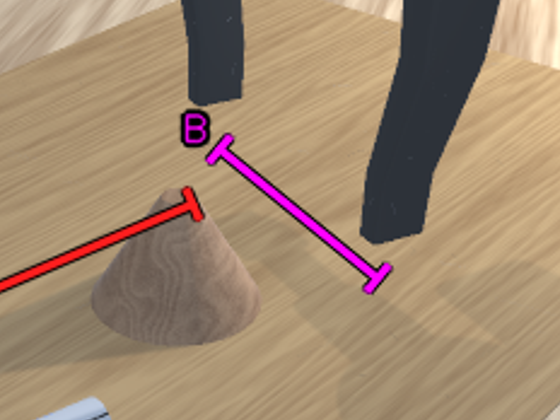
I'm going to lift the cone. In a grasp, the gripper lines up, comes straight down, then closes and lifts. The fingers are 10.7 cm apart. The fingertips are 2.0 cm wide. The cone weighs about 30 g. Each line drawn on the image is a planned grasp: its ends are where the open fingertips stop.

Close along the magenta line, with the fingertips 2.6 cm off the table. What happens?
The fingers miss it, and close on air.
